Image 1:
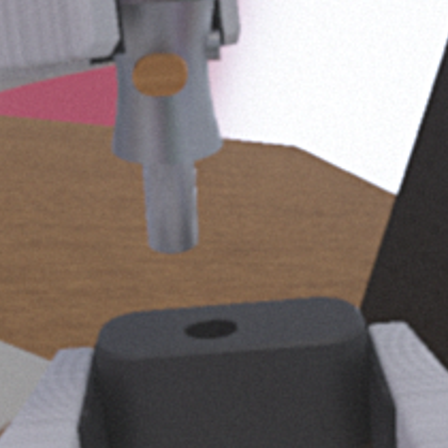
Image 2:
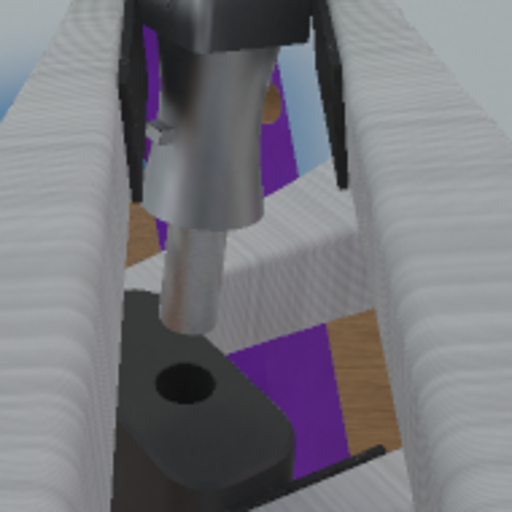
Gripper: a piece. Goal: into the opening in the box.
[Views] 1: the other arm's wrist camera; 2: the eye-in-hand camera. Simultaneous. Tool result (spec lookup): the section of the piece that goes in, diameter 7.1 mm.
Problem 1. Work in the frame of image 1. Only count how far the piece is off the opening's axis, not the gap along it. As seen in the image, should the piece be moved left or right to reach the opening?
Right

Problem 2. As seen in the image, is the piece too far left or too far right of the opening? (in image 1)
Too far left

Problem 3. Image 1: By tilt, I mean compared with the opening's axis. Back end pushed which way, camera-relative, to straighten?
Away from the camera.

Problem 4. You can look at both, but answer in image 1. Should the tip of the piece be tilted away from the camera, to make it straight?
No

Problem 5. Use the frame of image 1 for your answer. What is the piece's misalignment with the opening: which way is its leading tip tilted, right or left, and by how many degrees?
Left, 2 degrees

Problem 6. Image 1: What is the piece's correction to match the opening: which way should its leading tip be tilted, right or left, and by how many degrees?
Right, 2 degrees

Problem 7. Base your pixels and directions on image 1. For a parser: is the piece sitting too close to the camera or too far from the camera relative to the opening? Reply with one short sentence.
It is too far from the camera.
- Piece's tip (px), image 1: (173, 242)
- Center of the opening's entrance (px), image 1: (211, 328)
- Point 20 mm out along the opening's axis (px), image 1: (198, 192)
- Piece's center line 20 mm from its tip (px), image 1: (164, 108)
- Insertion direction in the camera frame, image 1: [0.10, 0.97, 0.23]
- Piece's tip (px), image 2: (187, 319)
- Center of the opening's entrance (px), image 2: (185, 382)
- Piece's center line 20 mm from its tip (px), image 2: (205, 159)
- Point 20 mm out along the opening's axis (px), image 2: (184, 239)
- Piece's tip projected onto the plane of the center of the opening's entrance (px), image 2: (188, 409)
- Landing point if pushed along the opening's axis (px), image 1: (181, 324)

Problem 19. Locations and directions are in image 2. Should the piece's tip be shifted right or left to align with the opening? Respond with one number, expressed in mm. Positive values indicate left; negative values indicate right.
0.4

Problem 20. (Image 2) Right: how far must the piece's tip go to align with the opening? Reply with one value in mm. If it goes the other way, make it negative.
-0.4

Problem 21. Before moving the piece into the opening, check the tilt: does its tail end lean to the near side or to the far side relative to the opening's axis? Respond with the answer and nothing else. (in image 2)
Far side

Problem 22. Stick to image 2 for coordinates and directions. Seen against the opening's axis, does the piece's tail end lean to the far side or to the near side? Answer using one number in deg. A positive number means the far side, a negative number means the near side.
7

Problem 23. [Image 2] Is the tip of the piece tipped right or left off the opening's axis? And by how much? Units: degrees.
6 deg left

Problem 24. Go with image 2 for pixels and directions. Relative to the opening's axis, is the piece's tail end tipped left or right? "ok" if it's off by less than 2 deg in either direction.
Right
